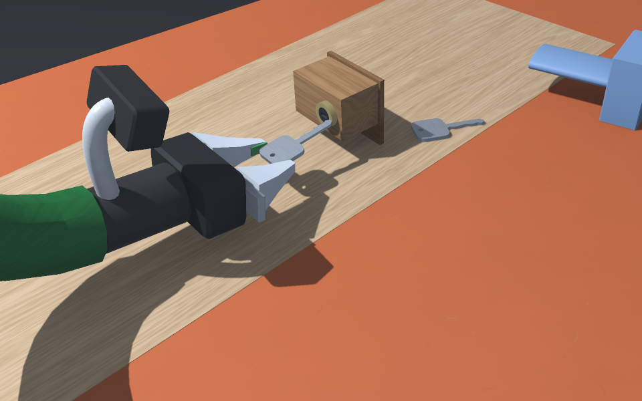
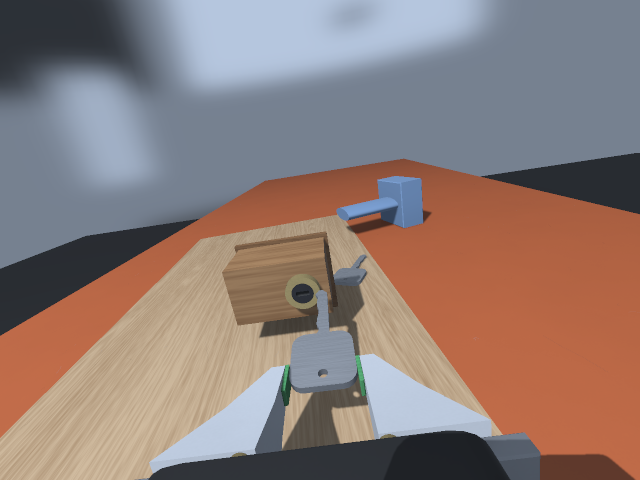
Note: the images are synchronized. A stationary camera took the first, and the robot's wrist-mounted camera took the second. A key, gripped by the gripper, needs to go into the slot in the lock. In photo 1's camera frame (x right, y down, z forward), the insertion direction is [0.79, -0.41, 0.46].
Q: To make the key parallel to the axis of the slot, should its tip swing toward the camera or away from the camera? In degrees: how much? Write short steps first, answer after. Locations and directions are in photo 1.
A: If it were straight, the key would be seen about 59° from end-on
It's seen about 65° from end-on
Its tail end leans 65 - 59 = 6° away from the camera, so its tip points toward the camera
Final answer: away, 6°
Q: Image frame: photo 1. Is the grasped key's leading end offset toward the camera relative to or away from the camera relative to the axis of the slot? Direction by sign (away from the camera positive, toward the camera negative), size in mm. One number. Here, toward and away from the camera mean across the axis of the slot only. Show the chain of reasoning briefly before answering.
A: Photo 1: tip at (331, 121), slot at (323, 115)
Photo 2: tip at (321, 291), slot at (302, 293)
Let g be the gap along the axis, d the offset away from photo 1's camera, and s the offset downward in photo 1
s ≈ 6.6 mm
In photo 1 it looks -3.3 mm out along the axis: 0.86 g + 0.51 d = -3.3
In photo 2 it looks 10.4 mm across the axis (right is positive): -0.59 d + 0.81 s = 10.4
Solving: g = 1.2 mm, d = -8.6 mm
Final answer: -8.6
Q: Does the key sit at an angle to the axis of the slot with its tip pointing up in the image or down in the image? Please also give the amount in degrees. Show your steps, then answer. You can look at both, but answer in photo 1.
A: Tip at (331, 121)
50 mm back along its center line: (278, 153)
If it were straight, that would be at (277, 146)
The difference has a component of 6.8 px down in the image
At about 1.37 px/mm, that's 6.8 / 1.37 = 5.0 mm
Its tail end leans asin(5.0 / 50) = 6° that way, so its tip points up in the image
Final answer: up, 6°
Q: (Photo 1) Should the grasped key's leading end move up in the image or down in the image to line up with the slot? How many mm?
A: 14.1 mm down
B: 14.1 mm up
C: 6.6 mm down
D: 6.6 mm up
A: D
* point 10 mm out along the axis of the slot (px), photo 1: (313, 120)
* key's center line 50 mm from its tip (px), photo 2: (323, 365)
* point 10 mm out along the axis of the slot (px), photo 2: (301, 302)
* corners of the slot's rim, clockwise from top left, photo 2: (295, 292), (308, 290), (309, 294), (296, 296)
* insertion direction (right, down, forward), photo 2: [0.00, -0.32, 0.95]
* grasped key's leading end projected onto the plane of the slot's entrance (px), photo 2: (321, 290)
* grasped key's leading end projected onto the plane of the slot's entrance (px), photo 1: (332, 120)
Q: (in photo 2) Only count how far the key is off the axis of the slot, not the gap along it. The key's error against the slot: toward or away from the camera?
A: Toward
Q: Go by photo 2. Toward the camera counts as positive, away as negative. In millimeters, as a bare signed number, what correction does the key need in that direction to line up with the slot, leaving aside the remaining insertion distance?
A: -2.4
